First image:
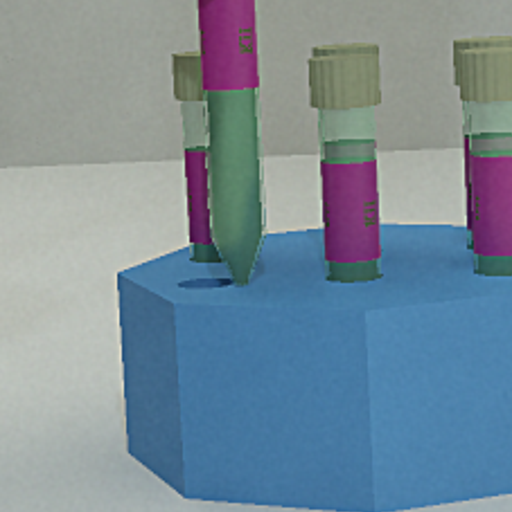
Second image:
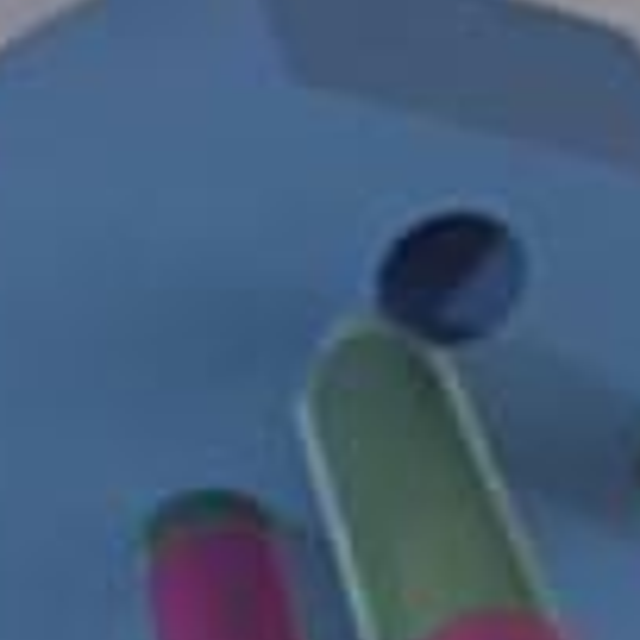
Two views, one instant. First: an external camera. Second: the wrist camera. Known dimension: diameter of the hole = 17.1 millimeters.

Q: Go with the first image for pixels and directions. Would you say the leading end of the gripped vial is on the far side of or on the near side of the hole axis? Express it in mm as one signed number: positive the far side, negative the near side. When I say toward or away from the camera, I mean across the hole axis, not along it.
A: -6.5

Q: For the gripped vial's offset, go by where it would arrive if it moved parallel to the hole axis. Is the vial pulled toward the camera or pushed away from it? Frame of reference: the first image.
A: pulled
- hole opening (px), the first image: (206, 283)
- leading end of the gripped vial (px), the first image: (241, 284)
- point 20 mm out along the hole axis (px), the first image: (202, 216)
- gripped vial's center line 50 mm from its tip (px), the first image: (232, 114)
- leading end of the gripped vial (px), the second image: (349, 324)
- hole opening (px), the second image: (452, 280)
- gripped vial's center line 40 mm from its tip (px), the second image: (430, 550)
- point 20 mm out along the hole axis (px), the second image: (498, 378)
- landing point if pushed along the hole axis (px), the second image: (349, 323)
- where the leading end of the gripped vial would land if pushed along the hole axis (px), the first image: (241, 285)
